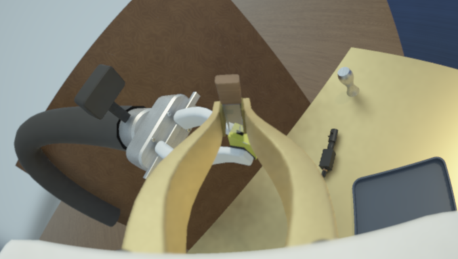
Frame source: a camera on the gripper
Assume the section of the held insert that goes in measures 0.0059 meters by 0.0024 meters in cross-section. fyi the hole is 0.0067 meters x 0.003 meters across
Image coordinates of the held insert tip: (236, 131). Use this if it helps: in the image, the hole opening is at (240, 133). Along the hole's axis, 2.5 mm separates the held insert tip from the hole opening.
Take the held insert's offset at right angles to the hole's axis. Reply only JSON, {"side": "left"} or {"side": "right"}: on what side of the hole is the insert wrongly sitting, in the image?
{"side": "left"}
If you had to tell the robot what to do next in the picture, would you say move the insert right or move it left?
I'd say move it right.
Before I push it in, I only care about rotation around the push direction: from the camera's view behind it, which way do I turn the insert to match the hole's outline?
Clockwise
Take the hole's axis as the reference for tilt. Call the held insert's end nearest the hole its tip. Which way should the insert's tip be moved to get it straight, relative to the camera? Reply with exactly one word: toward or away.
toward
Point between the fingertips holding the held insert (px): (233, 110)
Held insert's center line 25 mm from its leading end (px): (233, 115)
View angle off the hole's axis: 24.6 degrees
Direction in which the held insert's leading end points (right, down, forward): [0.12, 0.39, 0.91]
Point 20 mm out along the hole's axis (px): (237, 120)
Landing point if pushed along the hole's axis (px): (237, 132)
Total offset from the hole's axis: 2 mm
